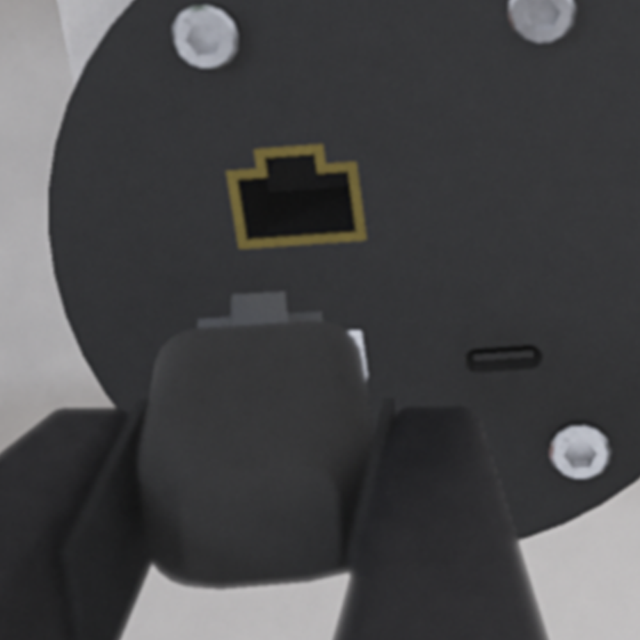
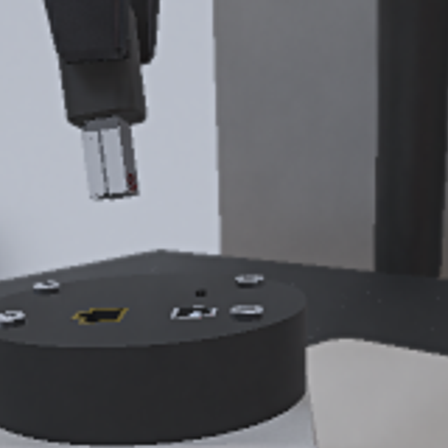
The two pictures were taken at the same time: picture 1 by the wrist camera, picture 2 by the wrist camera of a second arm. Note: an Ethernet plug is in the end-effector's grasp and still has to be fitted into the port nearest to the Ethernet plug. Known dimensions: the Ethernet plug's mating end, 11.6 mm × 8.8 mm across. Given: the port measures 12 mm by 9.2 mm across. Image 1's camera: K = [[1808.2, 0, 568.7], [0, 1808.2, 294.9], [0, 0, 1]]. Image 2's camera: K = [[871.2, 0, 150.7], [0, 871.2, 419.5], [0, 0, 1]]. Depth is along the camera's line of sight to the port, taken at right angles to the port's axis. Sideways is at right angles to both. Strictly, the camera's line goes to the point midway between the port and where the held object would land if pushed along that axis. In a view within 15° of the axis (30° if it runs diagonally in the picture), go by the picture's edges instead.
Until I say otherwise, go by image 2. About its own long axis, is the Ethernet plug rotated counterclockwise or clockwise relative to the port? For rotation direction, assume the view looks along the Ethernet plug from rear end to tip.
Clockwise
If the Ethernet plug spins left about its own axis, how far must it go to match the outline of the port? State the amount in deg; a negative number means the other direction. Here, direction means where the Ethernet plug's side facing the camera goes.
-4
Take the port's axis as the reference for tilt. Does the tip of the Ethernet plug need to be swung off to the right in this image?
No.
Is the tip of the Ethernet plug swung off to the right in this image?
Yes.
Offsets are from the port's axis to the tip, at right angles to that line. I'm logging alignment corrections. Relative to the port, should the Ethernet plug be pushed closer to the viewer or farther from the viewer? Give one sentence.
It should be pushed farther from the viewer.
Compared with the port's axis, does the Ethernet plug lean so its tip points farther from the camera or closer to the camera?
Closer
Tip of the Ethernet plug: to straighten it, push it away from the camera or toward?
Away
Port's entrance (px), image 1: (297, 205)
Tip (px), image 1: (262, 347)
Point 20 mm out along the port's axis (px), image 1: (266, 277)
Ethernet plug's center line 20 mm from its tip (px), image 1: (261, 421)
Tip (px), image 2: (118, 196)
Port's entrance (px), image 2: (104, 315)
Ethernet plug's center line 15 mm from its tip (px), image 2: (108, 121)
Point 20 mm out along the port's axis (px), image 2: (97, 222)
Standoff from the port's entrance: 25.3 mm
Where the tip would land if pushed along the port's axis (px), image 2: (126, 314)
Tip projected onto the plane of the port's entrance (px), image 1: (300, 249)
